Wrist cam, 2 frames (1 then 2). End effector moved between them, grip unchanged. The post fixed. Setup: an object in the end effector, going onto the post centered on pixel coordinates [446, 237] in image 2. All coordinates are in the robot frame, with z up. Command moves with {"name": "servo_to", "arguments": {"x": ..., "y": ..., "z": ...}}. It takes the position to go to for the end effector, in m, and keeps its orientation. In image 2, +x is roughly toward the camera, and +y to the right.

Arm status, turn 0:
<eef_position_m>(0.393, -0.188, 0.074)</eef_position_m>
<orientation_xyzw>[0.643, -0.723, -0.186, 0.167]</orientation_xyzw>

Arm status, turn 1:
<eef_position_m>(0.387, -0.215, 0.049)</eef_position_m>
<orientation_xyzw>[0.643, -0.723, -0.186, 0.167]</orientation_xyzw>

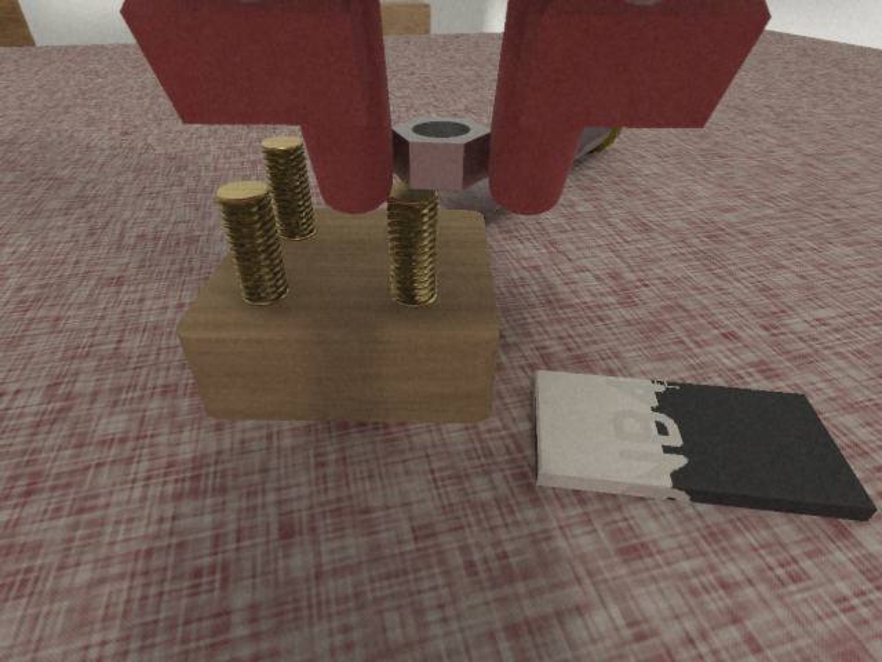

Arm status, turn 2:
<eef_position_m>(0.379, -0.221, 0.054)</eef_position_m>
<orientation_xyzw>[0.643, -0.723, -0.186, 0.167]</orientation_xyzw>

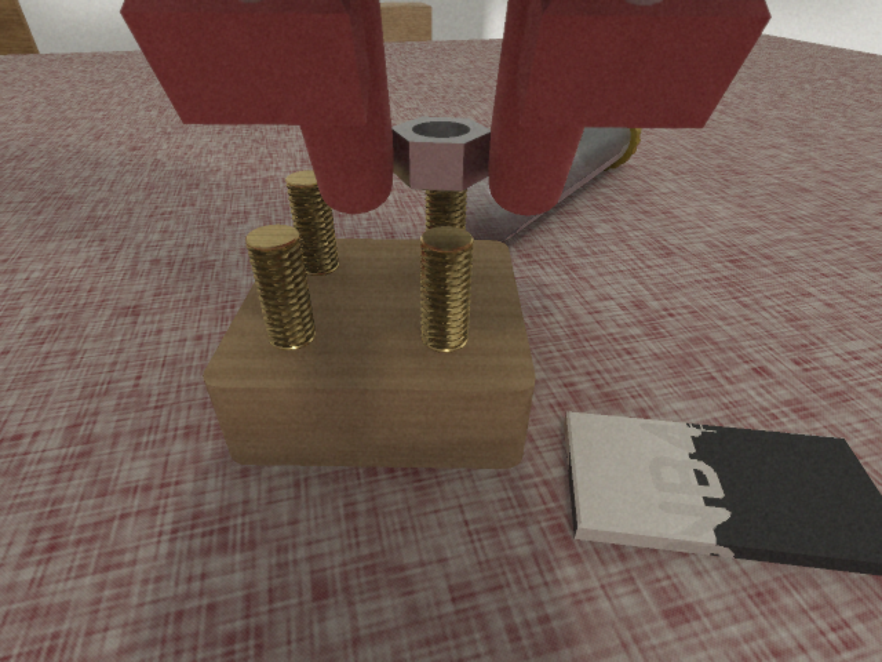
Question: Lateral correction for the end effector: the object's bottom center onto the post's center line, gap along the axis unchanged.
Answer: {"name": "servo_to", "arguments": {"x": 0.390, "y": -0.221, "z": 0.054}}
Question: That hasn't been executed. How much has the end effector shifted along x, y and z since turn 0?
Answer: (-0.014, -0.033, -0.020)
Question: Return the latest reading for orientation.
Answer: [0.643, -0.723, -0.186, 0.167]
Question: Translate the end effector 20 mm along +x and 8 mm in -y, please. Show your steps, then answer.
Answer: Now at (0.379, -0.221, 0.054)
Move by (0.020, -0.008, 0.000)
x: 0.379 + 0.020 = 0.399
y: -0.221 - 0.008 = -0.229
z: 0.054 + 0.000 = 0.054
Answer: {"name": "servo_to", "arguments": {"x": 0.399, "y": -0.229, "z": 0.054}}
